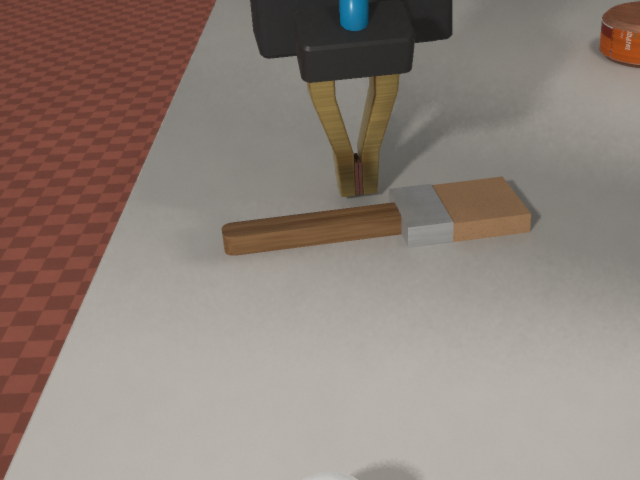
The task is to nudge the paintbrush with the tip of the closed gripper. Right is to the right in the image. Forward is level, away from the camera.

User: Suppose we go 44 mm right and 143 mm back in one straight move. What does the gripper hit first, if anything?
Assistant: The paintbrush
